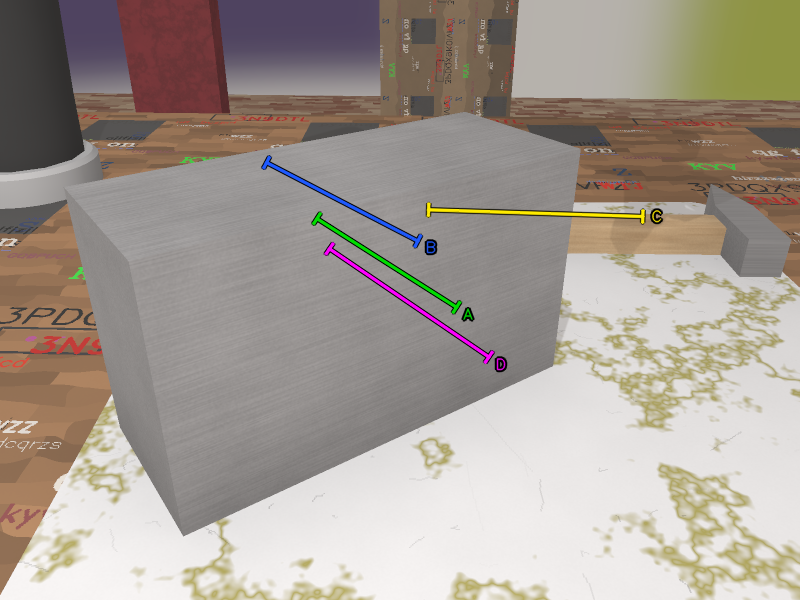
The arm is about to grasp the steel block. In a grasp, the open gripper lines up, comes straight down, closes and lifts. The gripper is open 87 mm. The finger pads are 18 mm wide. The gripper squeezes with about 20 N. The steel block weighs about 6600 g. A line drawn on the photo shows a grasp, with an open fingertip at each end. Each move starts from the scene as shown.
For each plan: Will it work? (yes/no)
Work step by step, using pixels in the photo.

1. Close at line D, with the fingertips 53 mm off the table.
Open fingertips: [329, 248] and [488, 357]
Way in: a finger hits the steel block at [301, 156].
Answer: no

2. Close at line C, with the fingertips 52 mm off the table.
Open fingertips: [428, 209] and [642, 216]
Way in: a finger hits the steel block at [427, 126].
Answer: no
